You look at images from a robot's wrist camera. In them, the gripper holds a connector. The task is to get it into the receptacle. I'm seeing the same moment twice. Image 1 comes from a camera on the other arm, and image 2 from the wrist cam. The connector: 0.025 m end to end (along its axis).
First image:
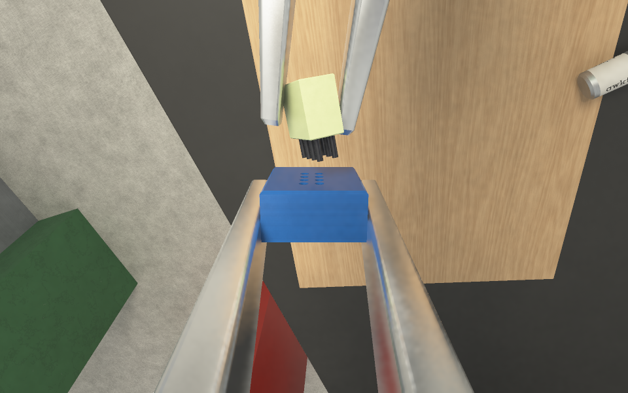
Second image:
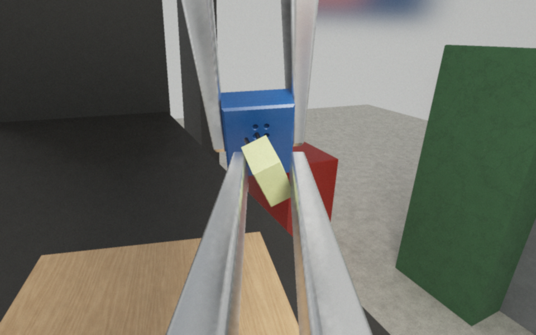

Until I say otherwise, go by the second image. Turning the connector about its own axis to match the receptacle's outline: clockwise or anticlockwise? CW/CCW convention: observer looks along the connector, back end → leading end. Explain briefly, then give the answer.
Across its leading end, its midline runs from (250, 152) to (264, 145)
Matched to the receptacle, that would run from (249, 150) to (264, 147)
So it's rolled about 20° anticlockwise
=> clockwise

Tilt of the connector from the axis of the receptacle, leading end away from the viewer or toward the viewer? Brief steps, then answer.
Leading end at (257, 148)
20 mm back along its center line: (271, 177)
If it were straight, that would be at (262, 178)
The difference has a component of 1.6 px away from the viewer
At about 1.88 px/mm, that's 1.6 / 1.88 = 0.9 mm
Its back end leans asin(0.9 / 20) = 3° that way, so its leading end points toward the viewer
=> toward

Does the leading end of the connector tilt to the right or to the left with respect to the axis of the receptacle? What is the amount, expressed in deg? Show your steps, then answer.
Leading end at (257, 148)
20 mm back along its center line: (271, 177)
If it were straight, that would be at (262, 178)
The difference has a component of 9.1 px to the right
At about 2.51 px/mm, that's 9.1 / 2.51 = 3.6 mm
Its back end leans asin(3.6 / 20) = 10° that way, so its leading end points to the left
=> left, 10°

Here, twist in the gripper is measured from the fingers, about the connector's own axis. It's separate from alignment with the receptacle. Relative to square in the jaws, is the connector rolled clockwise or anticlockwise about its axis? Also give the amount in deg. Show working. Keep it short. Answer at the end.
Across its leading end, its midline runs from (250, 152) to (264, 145)
Square in the fingers, that would run from (249, 150) to (264, 147)
So it's rolled about 20° anticlockwise
=> anticlockwise, 20°

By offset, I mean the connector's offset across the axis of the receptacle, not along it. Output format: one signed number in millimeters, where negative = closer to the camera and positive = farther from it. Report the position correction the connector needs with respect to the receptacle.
1.2

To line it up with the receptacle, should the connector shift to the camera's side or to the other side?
the other side

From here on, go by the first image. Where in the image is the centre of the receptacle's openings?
(311, 178)

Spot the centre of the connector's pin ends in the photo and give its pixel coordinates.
(319, 157)

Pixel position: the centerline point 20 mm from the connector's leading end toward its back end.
(307, 95)

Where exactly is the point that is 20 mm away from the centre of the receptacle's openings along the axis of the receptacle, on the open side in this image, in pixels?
(311, 117)

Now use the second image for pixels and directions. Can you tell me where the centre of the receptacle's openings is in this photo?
(261, 140)

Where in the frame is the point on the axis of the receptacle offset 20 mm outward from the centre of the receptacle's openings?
(266, 168)

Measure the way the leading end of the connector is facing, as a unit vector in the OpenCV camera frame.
[-0.31, -0.62, 0.72]

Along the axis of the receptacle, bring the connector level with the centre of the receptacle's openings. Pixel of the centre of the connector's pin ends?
(255, 139)

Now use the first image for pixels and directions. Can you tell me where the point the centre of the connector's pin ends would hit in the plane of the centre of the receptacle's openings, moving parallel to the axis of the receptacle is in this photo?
(319, 178)

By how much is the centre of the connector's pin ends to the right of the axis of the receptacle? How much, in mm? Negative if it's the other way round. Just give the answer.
2.5
